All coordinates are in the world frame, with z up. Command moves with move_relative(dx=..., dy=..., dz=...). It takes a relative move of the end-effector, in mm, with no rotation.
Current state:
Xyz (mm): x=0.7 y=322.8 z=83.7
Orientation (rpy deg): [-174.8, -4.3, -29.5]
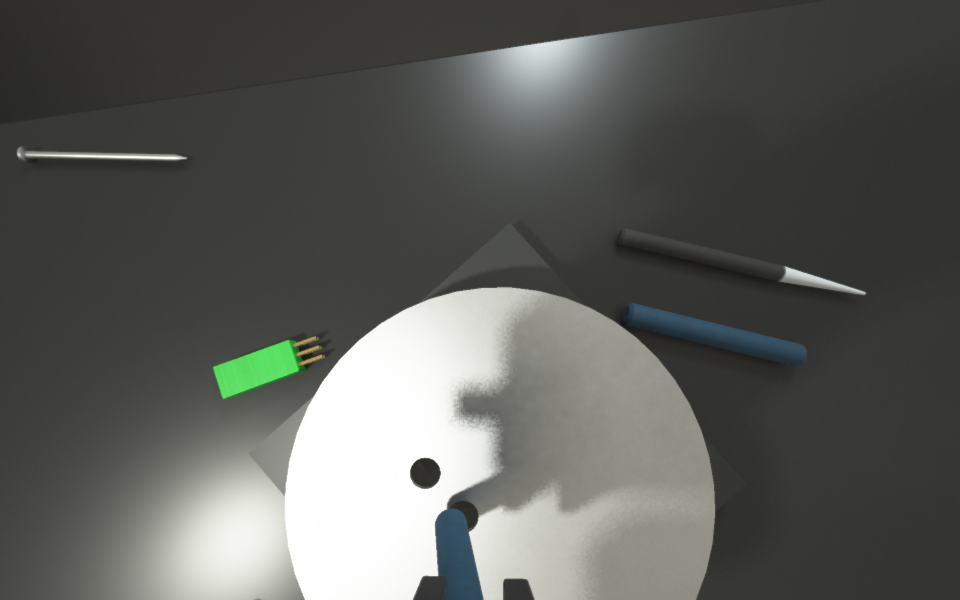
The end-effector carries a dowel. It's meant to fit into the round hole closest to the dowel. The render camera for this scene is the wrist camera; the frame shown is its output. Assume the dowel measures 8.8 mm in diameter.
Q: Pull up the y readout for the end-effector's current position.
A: 322.8
